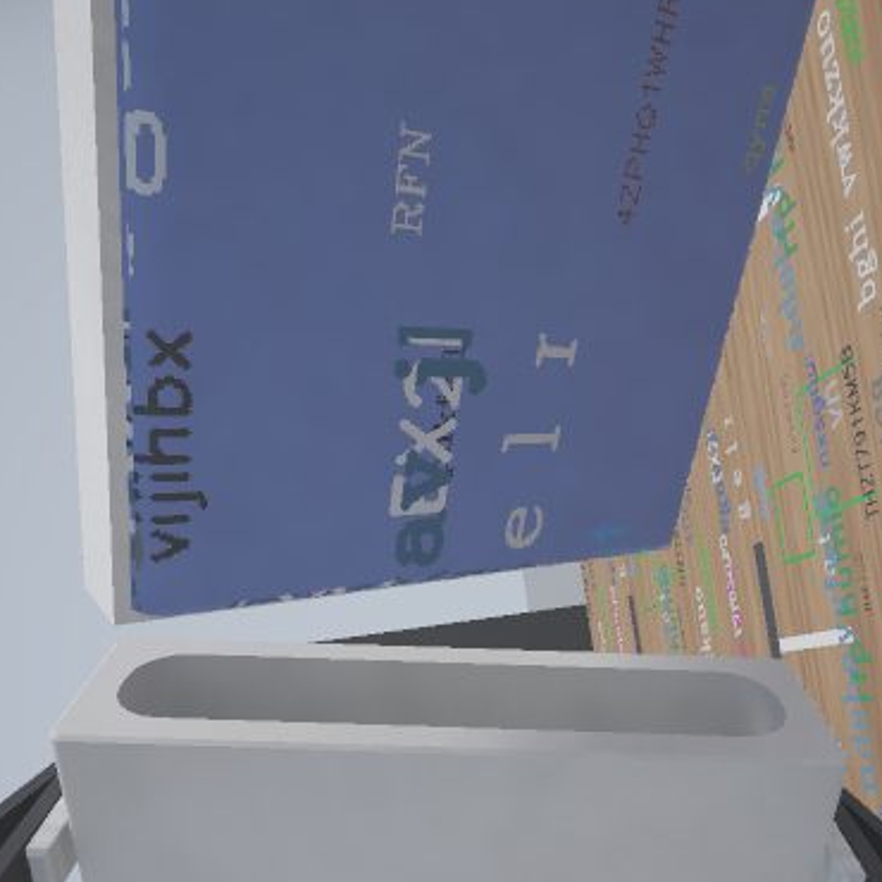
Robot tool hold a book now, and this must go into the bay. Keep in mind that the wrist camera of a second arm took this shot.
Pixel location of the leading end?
(431, 564)
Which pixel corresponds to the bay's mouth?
(453, 692)
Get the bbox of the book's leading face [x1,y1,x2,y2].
[102, 529, 657, 617]
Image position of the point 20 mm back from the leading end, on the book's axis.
(462, 338)
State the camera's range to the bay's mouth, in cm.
8.6 cm
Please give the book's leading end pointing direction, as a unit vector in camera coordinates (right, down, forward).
[-0.14, 0.87, 0.47]
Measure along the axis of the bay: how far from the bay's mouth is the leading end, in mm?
11 mm
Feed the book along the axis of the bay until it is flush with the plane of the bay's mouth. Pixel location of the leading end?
(429, 671)
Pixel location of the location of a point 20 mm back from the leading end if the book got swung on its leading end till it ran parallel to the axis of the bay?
(435, 336)
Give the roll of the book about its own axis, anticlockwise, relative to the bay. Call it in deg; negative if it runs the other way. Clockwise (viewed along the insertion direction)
35.8
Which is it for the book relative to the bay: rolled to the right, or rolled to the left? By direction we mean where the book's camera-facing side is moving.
right
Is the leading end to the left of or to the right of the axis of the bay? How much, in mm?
2 mm left
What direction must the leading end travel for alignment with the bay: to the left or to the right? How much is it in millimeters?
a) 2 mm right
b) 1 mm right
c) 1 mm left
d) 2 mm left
a
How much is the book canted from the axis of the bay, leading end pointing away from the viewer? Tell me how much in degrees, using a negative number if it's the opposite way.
-1.1
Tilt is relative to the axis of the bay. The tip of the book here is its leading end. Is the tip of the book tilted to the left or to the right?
The tip is tilted to the left.
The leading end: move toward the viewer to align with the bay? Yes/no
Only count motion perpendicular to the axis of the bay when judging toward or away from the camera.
yes
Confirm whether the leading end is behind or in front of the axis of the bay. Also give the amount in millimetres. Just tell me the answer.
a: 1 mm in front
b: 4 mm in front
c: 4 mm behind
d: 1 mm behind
c
